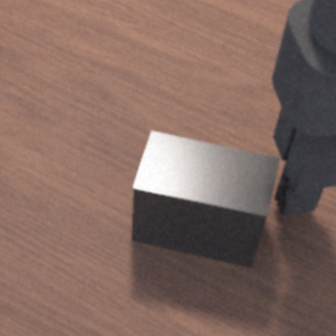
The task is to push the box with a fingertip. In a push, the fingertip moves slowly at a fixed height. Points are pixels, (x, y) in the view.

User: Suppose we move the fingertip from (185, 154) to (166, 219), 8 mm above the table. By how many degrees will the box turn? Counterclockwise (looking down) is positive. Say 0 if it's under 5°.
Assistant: 35
